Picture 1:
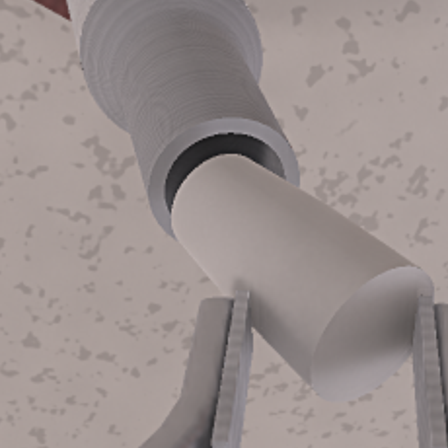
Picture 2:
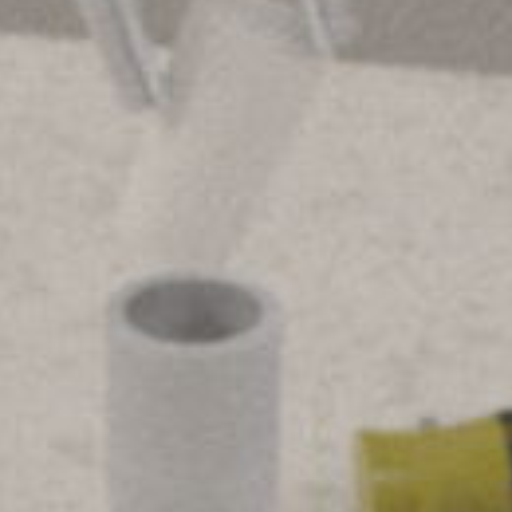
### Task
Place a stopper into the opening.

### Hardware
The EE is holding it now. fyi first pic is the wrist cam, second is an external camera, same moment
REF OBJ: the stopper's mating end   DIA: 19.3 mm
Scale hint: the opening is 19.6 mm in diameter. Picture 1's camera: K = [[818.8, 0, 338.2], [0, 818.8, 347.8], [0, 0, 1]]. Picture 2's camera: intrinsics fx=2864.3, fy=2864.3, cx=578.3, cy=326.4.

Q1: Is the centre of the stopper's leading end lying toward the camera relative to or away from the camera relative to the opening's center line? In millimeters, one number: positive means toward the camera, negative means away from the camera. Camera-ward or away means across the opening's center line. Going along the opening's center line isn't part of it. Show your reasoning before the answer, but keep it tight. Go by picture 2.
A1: Picture 2: tip at (171, 243), opening at (193, 310)
Picture 1: tip at (218, 204), opening at (226, 188)
Let g be the gap along the axis, d the offset away from picture 2's camera, and s the offset to the right in picture 2
s ≈ -3.2 mm
In picture 2 it looks 9.3 mm out along the axis: 0.88 g + 0.48 d = 9.3
In picture 1 it looks 1.8 mm out along the axis: 0.57 g - 0.77 d + 0.29 s = 1.8
Solving: g = 8.9 mm, d = 3.0 mm
Answer: -3.0

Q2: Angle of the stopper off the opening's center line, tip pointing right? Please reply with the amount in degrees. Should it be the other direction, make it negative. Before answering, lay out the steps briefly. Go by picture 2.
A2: Tip at (171, 243)
30 mm back along its center line: (250, 57)
If it were straight, that would be at (170, 45)
The difference has a component of 80.3 px right
At about 7.47 px/mm, that's 80.3 / 7.47 = 10.7 mm
Its rear end leans asin(10.7 / 30) = 21° that way, so its tip points left
Answer: -21

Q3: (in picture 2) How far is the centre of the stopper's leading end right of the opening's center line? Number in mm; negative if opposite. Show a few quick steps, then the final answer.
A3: Tip at (171, 243), opening at (193, 310)
Gap along the axis ≈ 9.0 mm
Pushed straight in, it lands at (171, 300)
Its miss has a component of 22.8 px left
Scale that way ≈ 7.18 px/mm
Offset = 22.8 / 7.18 = 3.2 mm
Answer: -3.2
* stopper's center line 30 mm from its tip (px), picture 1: (347, 313)
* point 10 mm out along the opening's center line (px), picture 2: (194, 247)
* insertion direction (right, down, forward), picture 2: [-0.07, 0.88, 0.48]
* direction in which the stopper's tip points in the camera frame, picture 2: [-0.41, 0.83, 0.37]
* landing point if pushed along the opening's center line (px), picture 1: (206, 172)
